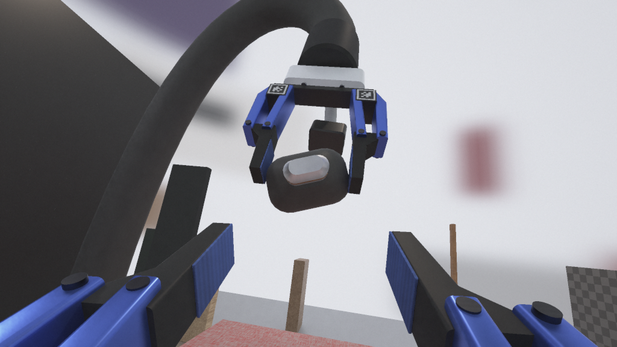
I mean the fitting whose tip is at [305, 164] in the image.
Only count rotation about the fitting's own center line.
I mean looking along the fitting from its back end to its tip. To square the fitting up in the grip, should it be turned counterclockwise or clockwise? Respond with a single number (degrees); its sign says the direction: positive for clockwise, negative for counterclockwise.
-19

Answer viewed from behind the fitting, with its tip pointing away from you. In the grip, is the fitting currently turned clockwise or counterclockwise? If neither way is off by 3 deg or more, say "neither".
clockwise

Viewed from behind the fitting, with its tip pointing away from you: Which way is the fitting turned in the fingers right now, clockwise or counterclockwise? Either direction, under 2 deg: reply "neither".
clockwise

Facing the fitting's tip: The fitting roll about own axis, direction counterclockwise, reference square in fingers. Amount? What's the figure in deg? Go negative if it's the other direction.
19
